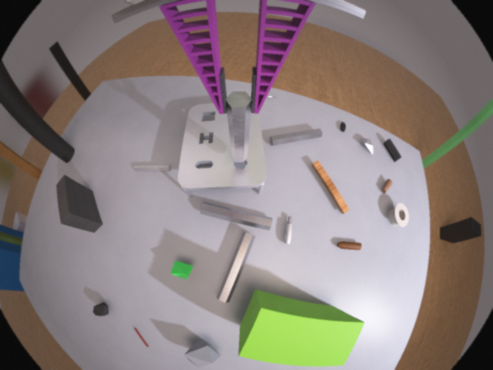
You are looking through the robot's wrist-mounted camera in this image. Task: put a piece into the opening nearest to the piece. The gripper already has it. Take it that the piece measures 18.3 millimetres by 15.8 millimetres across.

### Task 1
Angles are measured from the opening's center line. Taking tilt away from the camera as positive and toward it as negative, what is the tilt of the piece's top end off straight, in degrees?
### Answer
-7°

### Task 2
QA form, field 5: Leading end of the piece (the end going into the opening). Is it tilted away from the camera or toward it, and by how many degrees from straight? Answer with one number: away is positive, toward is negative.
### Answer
7°
